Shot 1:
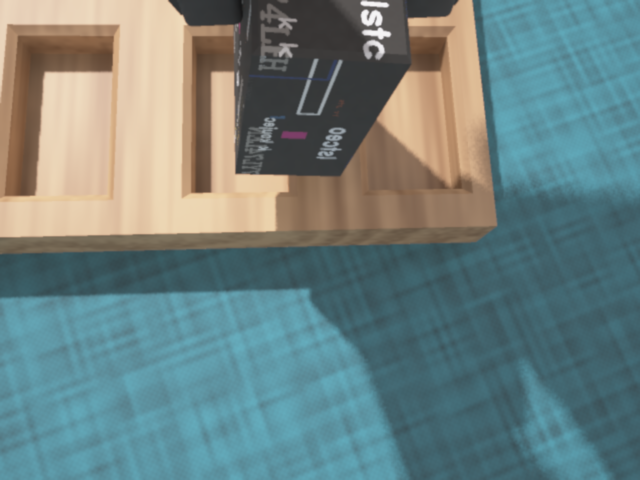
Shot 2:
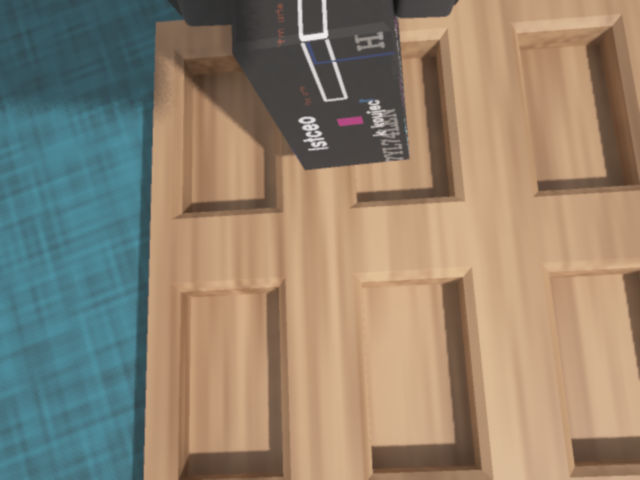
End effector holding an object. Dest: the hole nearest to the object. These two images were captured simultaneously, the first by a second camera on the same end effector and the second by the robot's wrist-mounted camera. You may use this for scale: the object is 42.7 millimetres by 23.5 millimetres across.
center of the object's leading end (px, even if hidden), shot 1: [285, 88]
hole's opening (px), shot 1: [238, 108]
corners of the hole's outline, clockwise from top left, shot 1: [191, 31], [284, 32], [289, 189], [189, 190]
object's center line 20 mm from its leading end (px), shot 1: [297, 42]
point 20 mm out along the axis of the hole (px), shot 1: [233, 69]
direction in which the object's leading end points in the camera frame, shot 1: [-0.18, 0.23, 0.95]
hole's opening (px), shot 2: [399, 115]
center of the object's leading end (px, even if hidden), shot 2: [352, 79]
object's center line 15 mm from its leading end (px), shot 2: [342, 45]
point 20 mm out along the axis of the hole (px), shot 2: [403, 76]
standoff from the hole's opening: 15.5 mm
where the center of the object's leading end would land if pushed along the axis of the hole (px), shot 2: [353, 109]
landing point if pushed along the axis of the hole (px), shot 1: [284, 117]
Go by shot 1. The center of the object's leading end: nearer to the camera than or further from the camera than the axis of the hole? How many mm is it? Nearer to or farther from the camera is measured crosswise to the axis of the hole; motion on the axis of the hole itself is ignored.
nearer, 2.9 mm
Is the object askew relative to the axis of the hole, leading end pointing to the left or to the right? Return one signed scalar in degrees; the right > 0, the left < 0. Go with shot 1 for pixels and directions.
-6
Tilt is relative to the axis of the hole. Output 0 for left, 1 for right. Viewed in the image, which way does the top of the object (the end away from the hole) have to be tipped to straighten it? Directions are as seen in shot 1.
0
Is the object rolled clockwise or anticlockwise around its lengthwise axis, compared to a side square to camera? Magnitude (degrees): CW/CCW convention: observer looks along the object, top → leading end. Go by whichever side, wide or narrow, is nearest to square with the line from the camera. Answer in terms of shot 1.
anticlockwise, 15°
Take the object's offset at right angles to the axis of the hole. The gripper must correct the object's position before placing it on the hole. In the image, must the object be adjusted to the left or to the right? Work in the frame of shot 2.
To the right
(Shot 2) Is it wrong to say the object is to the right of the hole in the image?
Yes
